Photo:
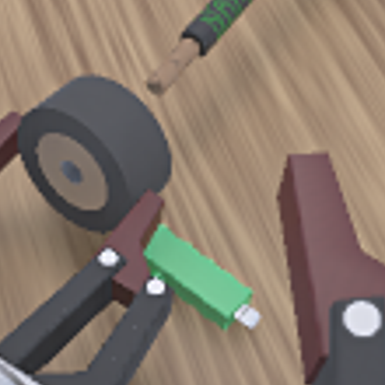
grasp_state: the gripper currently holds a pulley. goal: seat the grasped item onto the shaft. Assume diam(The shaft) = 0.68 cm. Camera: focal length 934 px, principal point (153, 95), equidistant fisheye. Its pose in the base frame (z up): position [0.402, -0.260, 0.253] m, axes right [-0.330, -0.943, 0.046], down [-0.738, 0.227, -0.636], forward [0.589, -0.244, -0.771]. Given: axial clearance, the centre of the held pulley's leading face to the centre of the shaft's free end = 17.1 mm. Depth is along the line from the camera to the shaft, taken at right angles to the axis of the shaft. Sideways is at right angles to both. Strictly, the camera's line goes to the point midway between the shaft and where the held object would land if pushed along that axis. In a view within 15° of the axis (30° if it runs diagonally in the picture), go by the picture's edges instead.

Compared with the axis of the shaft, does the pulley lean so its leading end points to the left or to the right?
Right
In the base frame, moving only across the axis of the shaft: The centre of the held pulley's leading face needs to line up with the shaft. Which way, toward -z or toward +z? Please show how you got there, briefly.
Move to the right ≈ -1.0 mm, along [-0.74, -0.55, -0.39]
Move further from the camera ≈ -6.9 mm, along [0.31, 0.23, -0.92]
z: -1.0 × -0.39 + -6.9 × -0.92 = 6.7 mm
Answer: +z
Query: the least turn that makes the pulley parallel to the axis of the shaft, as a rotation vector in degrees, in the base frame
[-7, -5, 4]
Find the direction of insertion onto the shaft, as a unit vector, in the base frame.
[0.60, -0.80, 0.00]
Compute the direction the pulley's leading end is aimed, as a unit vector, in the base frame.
[0.54, -0.83, -0.15]
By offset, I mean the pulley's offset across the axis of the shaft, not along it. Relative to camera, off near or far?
Far
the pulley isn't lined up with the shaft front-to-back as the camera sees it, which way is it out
back, away from the camera
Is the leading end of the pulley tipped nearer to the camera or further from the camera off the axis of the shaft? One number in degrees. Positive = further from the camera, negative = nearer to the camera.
7
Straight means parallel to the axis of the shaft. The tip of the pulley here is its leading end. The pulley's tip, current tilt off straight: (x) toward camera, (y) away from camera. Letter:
y
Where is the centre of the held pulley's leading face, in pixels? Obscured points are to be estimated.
(115, 136)
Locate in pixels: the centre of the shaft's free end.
(153, 88)
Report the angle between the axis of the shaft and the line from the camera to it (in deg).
56
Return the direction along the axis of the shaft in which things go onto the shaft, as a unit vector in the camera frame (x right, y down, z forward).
[0.55, -0.63, 0.55]
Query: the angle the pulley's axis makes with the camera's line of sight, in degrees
54
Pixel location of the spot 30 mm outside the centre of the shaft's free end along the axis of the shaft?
(95, 153)
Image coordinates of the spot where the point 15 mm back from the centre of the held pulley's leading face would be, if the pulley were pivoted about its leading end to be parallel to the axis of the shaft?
(86, 169)
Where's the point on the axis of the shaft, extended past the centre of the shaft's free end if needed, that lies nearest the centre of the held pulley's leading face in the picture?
(121, 125)
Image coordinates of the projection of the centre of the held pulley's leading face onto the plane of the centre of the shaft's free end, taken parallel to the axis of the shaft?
(147, 100)
